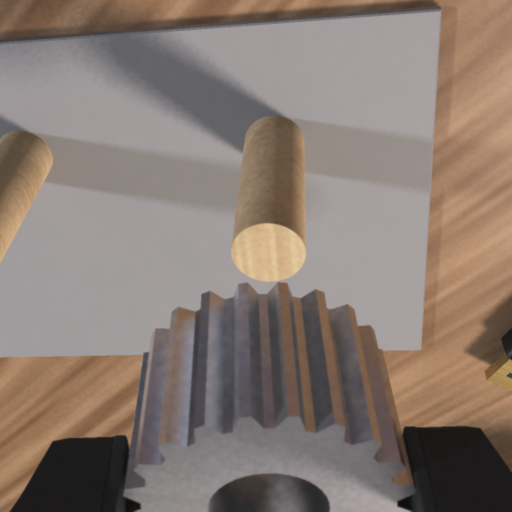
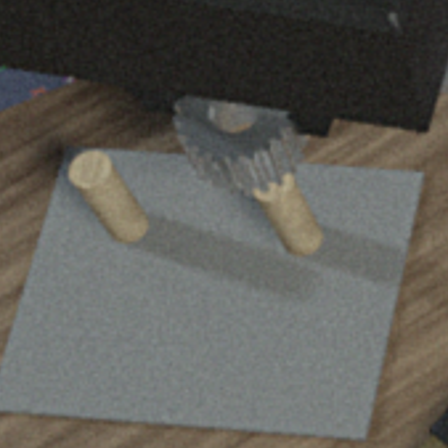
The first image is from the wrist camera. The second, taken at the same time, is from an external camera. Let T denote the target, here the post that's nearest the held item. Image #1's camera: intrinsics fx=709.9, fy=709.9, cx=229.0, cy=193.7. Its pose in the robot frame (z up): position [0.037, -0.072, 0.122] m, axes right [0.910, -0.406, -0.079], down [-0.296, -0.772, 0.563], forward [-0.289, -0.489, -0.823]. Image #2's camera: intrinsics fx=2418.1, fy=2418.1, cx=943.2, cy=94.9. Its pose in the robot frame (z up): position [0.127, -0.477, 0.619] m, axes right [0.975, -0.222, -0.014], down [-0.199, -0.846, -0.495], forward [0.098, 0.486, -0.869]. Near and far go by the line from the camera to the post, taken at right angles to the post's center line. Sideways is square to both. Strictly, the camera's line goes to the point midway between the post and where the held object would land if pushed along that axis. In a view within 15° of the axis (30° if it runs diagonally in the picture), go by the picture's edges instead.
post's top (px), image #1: (268, 253)
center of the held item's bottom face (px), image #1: (262, 372)
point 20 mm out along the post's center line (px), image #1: (263, 349)
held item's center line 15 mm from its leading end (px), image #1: (267, 476)
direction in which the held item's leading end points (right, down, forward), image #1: [0.00, -0.56, 0.83]
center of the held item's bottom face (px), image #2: (248, 144)
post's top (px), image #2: (271, 182)
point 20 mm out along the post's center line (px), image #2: (252, 147)
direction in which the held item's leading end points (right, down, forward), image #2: [-0.06, 0.49, 0.87]
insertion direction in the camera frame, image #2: [0.01, 0.50, 0.87]
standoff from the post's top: 23.3 mm
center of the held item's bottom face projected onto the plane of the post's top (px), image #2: (271, 185)
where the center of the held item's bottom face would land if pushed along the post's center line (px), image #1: (268, 257)

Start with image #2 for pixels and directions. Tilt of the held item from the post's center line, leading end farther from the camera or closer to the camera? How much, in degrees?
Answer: farther, 3°

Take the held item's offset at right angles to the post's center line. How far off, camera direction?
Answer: 0.6 mm too close to the camera.

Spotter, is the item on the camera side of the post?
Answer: Yes

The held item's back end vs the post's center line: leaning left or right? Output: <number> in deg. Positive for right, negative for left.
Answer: +3

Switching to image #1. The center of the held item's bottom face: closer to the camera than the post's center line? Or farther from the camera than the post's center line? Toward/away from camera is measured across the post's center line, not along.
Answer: farther
